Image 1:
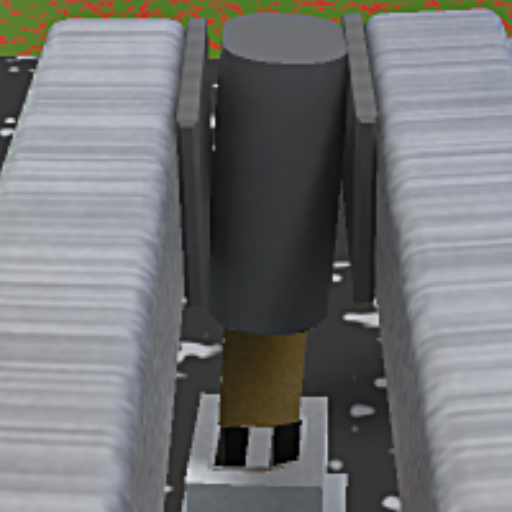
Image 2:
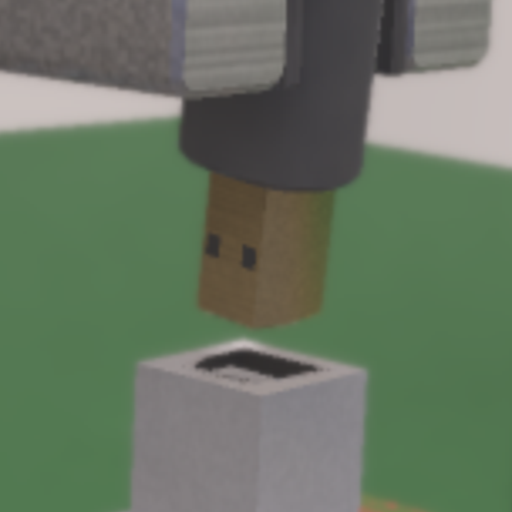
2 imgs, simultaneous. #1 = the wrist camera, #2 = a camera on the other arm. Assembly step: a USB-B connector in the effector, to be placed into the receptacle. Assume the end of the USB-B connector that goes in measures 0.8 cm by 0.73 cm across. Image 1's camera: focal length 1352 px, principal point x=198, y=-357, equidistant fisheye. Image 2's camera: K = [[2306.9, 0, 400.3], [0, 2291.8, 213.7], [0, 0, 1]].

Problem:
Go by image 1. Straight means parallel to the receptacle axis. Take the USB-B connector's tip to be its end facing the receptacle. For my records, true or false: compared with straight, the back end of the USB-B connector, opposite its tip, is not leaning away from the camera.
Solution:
False

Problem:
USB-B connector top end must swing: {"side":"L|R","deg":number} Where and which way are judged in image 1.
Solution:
{"side":"L","deg":5}

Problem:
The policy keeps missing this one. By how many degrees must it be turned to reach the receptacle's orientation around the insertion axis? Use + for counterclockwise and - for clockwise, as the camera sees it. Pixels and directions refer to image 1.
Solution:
-4°
